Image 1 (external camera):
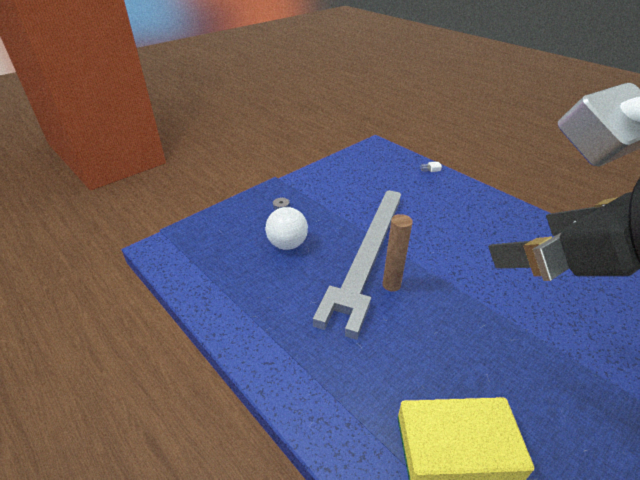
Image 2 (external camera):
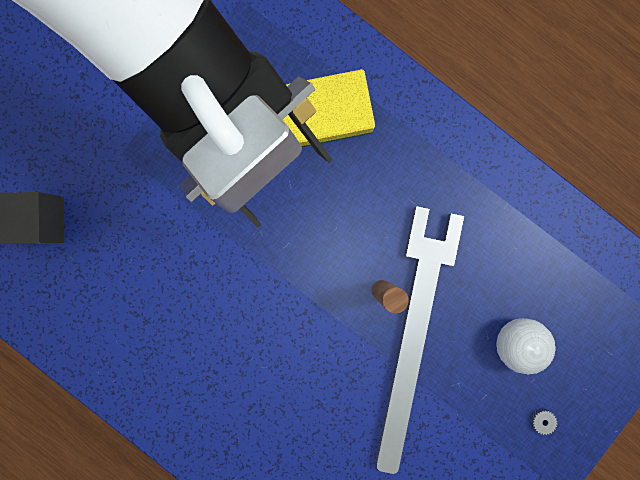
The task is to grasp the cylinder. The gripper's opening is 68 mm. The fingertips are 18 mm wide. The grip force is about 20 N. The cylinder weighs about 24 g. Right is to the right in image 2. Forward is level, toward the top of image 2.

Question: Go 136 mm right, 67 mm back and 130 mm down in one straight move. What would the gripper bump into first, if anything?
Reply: The cylinder
